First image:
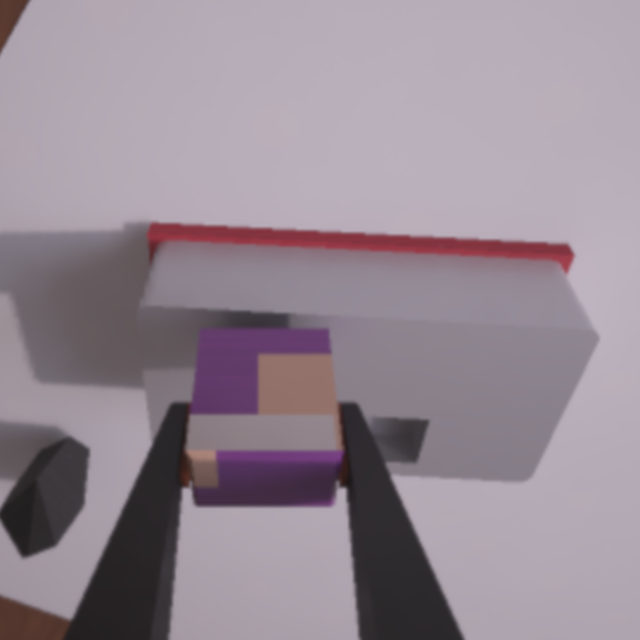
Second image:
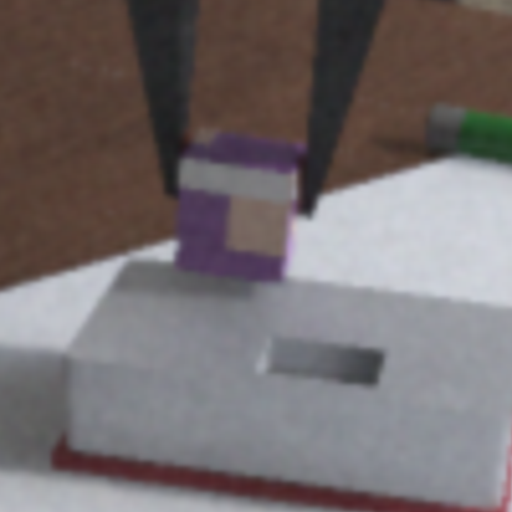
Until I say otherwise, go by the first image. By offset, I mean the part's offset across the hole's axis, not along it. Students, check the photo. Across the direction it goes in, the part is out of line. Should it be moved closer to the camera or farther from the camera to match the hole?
Farther
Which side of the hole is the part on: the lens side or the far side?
the lens side
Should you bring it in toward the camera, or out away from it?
Out away from it
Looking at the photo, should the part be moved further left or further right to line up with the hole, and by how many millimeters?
Further right, 23.0 mm
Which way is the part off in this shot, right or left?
It's off to the left.
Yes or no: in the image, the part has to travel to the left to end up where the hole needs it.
No
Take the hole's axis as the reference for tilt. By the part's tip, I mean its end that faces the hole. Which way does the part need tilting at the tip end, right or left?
Right
